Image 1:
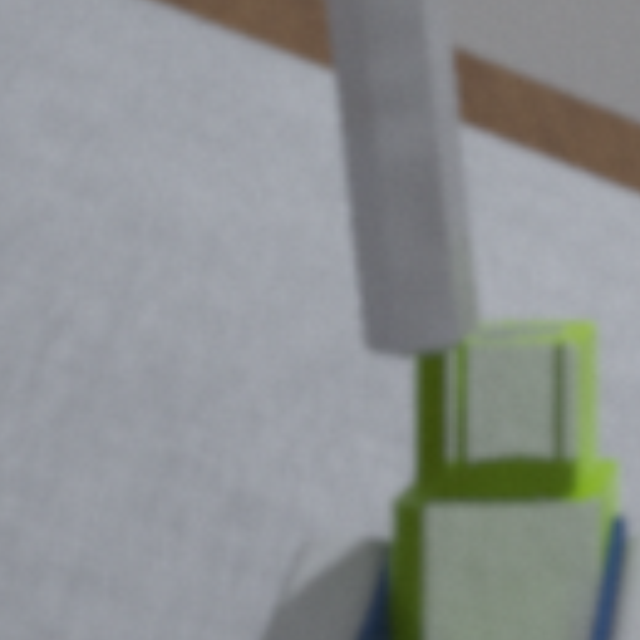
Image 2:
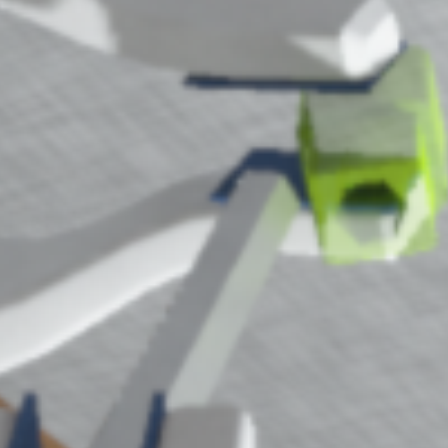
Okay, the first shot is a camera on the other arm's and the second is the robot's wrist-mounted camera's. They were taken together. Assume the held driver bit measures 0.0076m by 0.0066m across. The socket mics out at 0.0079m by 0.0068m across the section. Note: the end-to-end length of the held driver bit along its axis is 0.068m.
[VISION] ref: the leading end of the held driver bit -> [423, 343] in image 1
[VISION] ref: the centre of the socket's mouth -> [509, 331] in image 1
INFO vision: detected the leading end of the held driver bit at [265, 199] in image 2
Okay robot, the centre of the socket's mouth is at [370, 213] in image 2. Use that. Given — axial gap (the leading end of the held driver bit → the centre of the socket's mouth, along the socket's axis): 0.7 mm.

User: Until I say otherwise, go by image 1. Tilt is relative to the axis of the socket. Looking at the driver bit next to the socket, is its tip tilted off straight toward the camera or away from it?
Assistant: Its tip is tilted off away from the camera.

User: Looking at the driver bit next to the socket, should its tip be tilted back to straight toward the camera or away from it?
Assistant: Its tip should be tilted back toward the camera.
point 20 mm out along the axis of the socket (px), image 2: [367, 325]

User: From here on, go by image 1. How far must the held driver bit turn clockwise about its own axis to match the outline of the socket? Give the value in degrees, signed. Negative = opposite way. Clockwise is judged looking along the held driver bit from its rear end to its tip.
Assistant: -10
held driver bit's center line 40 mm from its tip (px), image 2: [147, 427]
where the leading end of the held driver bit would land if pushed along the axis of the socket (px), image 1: [423, 354]

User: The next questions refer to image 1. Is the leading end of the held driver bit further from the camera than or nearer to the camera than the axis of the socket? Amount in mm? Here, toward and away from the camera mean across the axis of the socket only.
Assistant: nearer, 9 mm

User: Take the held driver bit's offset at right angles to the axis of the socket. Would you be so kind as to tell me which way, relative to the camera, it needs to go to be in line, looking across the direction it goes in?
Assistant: Away from the camera
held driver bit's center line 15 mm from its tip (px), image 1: [399, 115]
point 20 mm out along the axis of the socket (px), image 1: [509, 45]
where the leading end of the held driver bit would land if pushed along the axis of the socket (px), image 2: [266, 196]

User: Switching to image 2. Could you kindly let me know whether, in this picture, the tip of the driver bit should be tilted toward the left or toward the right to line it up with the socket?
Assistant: The tip should be tilted toward the left.

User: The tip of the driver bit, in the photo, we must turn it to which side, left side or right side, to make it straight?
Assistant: left
